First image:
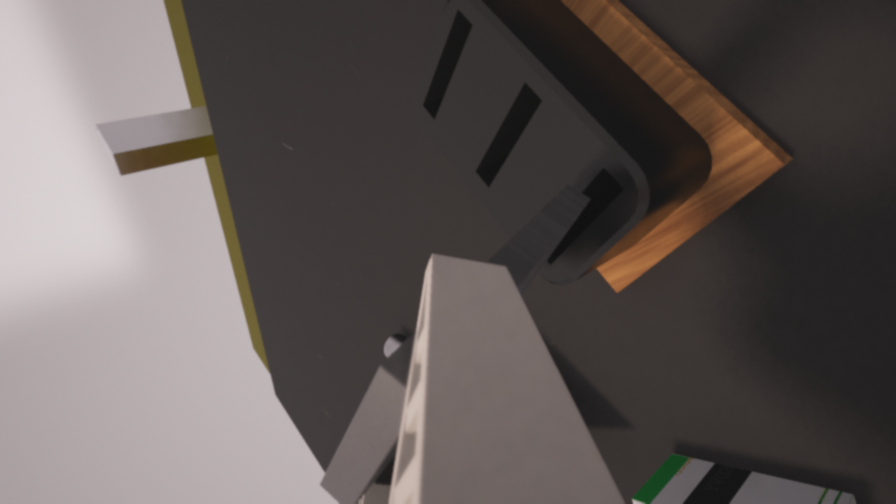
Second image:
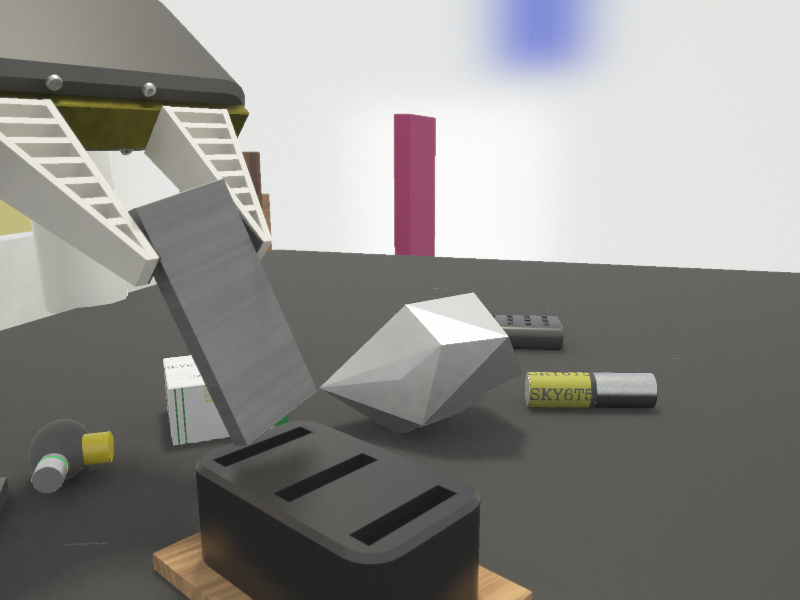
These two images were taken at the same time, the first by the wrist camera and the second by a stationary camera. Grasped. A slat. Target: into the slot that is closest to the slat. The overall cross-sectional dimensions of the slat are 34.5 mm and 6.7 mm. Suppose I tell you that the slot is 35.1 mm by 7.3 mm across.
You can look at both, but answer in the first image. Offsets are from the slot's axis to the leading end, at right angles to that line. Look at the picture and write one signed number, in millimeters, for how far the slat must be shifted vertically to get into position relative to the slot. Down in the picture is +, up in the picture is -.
-1.4 mm
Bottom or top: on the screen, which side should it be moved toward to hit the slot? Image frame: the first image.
top
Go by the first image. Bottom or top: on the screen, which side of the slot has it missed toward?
bottom
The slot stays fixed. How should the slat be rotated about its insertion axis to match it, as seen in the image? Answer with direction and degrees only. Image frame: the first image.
clockwise 8 degrees
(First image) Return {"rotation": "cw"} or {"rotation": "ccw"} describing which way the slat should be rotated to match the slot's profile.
{"rotation": "cw"}
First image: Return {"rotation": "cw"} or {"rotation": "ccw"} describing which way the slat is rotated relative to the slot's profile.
{"rotation": "ccw"}
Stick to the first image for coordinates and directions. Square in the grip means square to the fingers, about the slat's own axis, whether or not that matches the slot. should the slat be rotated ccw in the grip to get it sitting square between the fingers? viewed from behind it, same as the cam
yes
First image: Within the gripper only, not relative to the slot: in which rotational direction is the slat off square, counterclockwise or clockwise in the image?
Clockwise
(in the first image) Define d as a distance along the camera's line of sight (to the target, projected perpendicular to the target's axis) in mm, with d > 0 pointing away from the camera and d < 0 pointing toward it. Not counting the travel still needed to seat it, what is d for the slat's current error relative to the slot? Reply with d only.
5.4
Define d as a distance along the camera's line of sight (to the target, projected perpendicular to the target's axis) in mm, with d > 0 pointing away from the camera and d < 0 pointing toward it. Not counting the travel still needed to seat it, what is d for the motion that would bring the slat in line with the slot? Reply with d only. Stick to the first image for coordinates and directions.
-5.4
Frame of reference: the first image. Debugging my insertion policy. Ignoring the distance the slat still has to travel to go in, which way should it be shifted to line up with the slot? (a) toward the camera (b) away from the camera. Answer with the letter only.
a
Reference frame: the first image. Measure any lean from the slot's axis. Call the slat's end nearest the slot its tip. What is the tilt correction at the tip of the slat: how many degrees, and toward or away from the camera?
18° toward the camera
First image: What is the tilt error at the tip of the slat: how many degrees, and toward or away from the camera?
18° away from the camera
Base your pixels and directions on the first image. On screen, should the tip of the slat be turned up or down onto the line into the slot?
down
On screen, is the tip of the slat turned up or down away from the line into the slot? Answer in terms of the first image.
up
